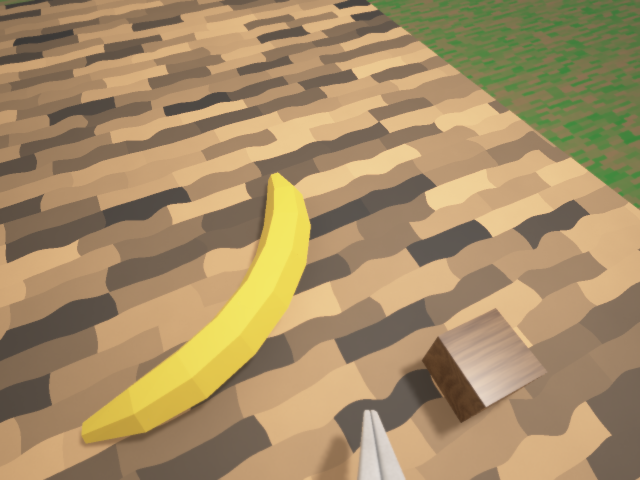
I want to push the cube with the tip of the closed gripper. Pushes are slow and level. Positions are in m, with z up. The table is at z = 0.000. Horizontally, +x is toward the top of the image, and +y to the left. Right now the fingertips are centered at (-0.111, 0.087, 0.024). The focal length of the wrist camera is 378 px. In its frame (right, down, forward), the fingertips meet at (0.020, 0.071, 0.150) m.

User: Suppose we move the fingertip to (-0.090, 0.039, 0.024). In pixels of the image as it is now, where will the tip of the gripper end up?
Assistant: (475, 364)

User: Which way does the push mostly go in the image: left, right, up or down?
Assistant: right

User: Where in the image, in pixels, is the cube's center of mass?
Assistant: (478, 365)

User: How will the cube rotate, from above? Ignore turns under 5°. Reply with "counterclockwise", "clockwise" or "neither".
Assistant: neither

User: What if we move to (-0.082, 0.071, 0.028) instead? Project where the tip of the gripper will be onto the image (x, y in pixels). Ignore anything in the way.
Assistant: (399, 343)

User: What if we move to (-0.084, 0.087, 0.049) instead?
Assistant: (371, 328)

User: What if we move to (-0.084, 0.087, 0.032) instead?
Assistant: (366, 342)

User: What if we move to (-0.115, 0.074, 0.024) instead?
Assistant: (401, 428)

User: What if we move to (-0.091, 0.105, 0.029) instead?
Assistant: (323, 361)
